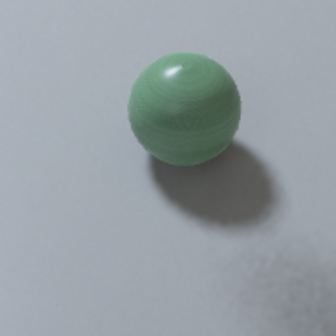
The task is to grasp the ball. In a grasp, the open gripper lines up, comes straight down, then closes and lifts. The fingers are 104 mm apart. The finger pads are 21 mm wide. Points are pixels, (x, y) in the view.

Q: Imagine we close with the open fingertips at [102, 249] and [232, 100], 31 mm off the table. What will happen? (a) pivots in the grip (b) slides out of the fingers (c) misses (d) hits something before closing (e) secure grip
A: d
